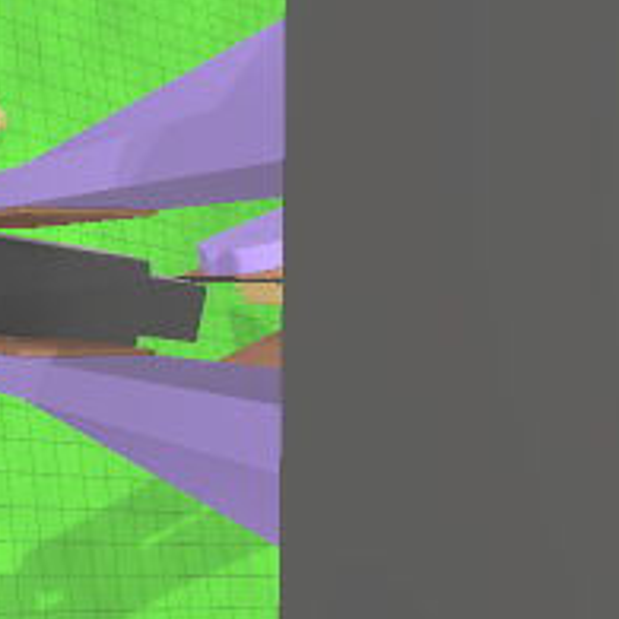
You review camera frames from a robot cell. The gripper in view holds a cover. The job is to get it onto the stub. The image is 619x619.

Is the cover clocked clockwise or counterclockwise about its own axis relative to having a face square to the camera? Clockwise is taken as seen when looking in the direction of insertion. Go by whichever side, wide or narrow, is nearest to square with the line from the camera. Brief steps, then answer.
Across its leading end, its midline runs from (168, 335) to (180, 278)
Square to the camera, that would run from (170, 335) to (178, 278)
So it's rolled about 5° clockwise
Answer: clockwise
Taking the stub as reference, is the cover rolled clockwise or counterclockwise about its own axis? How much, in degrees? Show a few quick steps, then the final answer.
Across its leading end, its midline runs from (168, 335) to (180, 278)
Matched to the stub, that would run from (171, 335) to (176, 278)
So it's rolled about 9° clockwise
Answer: 9° clockwise
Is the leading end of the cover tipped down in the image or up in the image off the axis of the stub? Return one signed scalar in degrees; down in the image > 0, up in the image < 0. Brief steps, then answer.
Leading end at (174, 307)
20 mm back along its center line: (60, 291)
If it were straight, that would be at (75, 308)
The difference has a component of 16.8 px up in the image
At about 7.48 px/mm, that's 16.8 / 7.48 = 2.2 mm
Its tail end leans asin(2.2 / 20) = 6° that way, so its leading end points down in the image
Answer: 6
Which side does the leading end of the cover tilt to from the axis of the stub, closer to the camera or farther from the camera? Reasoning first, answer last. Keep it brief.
If it were straight, the cover would be seen about 41° from end-on
It's seen about 50° from end-on
Its tail end leans 50 - 41 = 9° farther from the camera, so its leading end points closer to the camera
Answer: closer
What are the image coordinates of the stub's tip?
(181, 279)
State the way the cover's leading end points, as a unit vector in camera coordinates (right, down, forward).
[0.85, 0.10, 0.51]
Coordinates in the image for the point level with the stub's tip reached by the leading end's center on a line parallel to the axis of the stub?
(181, 307)
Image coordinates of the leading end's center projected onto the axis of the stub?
(174, 279)
